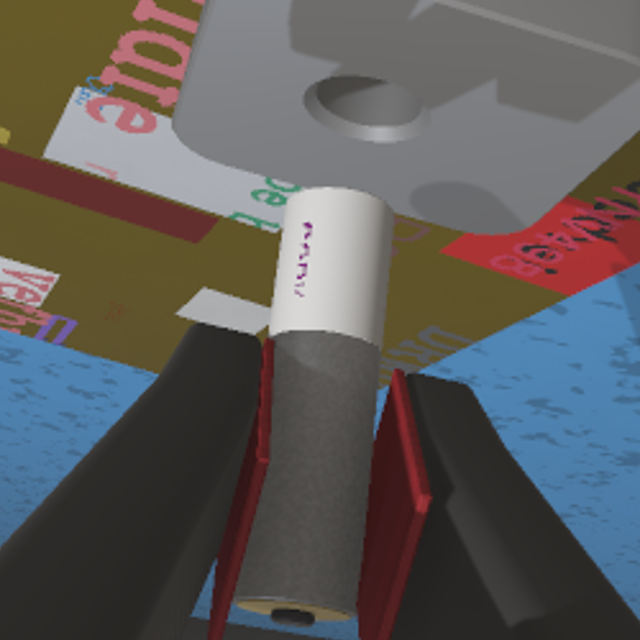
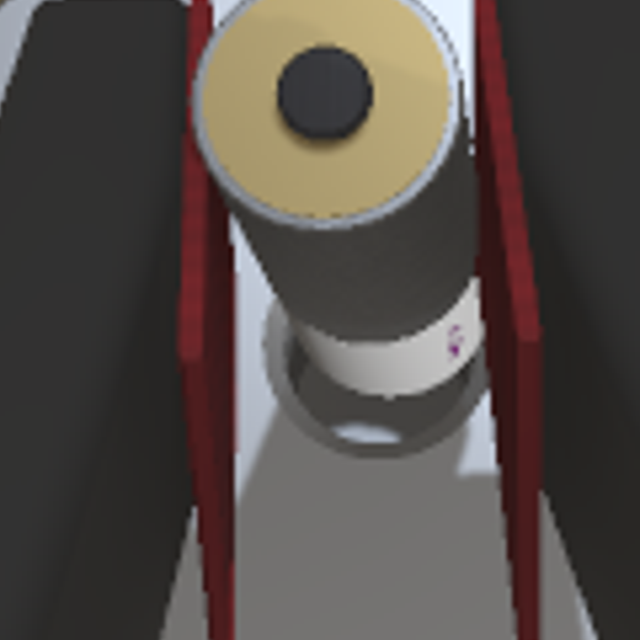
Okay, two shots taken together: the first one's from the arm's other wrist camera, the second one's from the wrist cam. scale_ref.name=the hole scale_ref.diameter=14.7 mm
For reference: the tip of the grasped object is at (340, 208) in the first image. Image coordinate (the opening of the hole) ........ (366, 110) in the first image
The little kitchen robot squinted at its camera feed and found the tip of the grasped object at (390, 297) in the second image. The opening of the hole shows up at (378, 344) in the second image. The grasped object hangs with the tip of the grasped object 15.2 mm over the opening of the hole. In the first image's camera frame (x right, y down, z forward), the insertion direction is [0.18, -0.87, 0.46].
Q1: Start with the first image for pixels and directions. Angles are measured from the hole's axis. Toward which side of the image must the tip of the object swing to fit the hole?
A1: Right
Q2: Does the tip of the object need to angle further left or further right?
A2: Further right
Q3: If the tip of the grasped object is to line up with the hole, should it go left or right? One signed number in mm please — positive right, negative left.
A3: 1
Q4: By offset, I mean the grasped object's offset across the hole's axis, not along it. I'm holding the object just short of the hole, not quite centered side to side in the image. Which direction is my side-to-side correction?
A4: Rightward.
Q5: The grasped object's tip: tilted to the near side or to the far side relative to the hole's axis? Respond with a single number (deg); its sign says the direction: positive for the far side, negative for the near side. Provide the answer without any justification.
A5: 0
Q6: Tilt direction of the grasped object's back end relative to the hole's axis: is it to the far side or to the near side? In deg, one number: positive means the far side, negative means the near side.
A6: 0
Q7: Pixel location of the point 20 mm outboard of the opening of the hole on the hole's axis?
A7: (341, 243)
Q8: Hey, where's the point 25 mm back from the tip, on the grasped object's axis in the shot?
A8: (318, 394)
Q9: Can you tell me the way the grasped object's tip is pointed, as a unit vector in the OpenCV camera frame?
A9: [0.11, -0.88, 0.46]
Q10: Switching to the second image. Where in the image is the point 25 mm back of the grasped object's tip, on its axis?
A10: (363, 212)
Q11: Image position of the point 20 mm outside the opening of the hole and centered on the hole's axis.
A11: (377, 284)
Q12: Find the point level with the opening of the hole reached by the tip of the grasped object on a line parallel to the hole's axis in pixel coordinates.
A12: (390, 342)
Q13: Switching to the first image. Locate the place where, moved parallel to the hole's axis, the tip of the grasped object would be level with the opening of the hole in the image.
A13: (360, 109)
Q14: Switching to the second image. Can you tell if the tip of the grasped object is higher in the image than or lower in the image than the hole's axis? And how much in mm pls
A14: 0 mm
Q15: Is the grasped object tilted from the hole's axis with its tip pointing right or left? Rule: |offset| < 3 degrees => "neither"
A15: Right
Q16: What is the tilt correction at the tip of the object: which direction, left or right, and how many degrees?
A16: Left, 4°
